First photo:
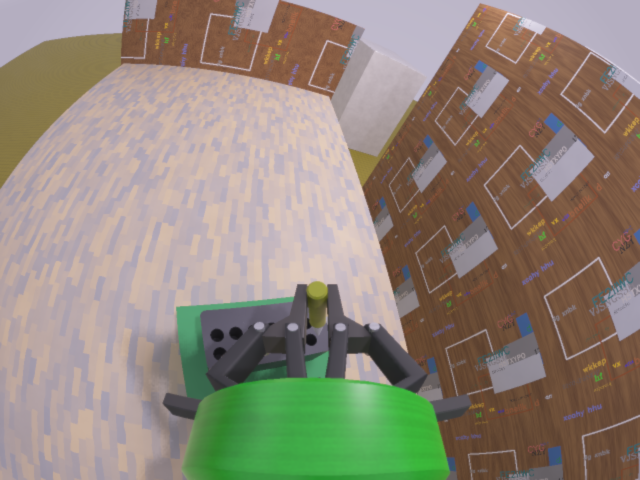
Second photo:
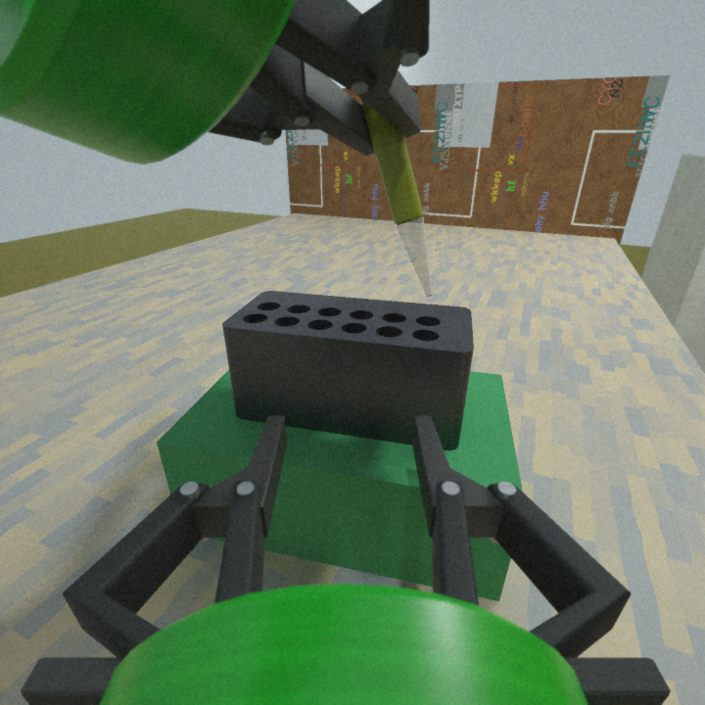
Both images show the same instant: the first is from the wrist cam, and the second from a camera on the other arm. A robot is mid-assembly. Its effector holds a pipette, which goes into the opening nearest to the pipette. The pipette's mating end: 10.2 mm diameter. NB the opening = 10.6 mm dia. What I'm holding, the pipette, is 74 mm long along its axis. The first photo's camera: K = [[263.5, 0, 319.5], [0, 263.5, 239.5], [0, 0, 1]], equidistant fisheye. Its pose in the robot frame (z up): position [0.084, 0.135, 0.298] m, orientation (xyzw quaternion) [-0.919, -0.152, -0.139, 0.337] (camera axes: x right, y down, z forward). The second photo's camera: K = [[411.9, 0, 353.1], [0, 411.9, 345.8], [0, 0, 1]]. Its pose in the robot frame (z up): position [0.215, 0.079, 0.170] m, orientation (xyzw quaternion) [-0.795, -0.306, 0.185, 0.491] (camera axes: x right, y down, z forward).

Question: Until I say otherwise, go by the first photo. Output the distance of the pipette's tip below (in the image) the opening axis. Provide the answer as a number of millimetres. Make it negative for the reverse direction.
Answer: 0.0

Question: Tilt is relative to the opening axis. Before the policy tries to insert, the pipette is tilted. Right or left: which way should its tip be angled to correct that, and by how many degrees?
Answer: Left, 21 degrees

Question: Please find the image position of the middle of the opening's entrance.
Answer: (310, 339)

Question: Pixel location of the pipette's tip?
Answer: (318, 334)

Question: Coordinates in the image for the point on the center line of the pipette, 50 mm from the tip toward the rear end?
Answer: (317, 307)

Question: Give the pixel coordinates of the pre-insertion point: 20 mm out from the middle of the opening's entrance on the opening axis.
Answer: (319, 332)

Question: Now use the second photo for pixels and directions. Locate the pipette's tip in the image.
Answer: (429, 295)

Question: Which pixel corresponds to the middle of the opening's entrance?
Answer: (425, 335)

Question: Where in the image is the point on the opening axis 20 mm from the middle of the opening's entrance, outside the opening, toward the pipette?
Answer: (430, 286)

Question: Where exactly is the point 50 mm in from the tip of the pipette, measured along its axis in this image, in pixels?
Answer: (393, 158)

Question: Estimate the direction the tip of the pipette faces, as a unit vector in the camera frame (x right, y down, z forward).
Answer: [0.30, 0.92, 0.25]

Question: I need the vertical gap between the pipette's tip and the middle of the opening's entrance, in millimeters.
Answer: 16.4 mm

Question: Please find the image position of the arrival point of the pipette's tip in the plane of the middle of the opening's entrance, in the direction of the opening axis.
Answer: (425, 335)

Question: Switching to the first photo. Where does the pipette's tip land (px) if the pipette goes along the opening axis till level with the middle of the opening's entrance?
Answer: (310, 339)

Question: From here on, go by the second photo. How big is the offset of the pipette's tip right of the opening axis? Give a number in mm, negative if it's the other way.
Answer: 0.0
